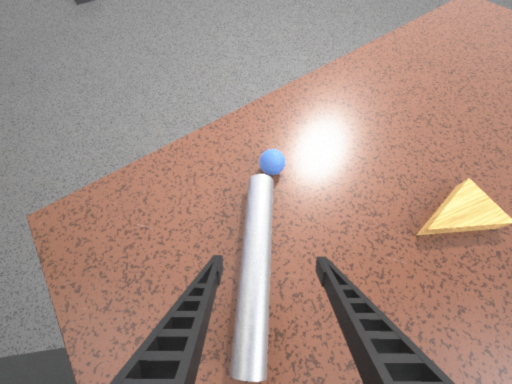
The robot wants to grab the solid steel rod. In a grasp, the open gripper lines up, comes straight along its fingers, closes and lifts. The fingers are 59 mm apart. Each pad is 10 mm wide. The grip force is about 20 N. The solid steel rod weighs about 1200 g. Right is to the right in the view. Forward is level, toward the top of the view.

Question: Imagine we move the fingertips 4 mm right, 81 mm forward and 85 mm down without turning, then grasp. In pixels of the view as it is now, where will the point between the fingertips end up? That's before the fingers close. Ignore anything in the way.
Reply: (266, 205)

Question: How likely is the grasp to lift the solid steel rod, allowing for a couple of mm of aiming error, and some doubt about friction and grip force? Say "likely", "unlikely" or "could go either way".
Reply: unlikely
